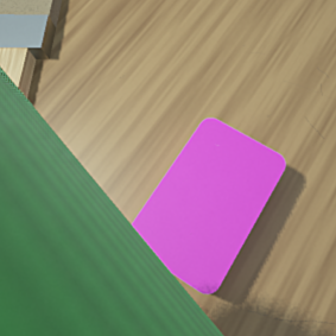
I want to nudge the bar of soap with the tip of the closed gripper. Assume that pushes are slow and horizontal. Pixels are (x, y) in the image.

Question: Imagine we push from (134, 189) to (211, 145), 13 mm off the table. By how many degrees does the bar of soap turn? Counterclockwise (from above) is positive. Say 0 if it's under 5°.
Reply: -16
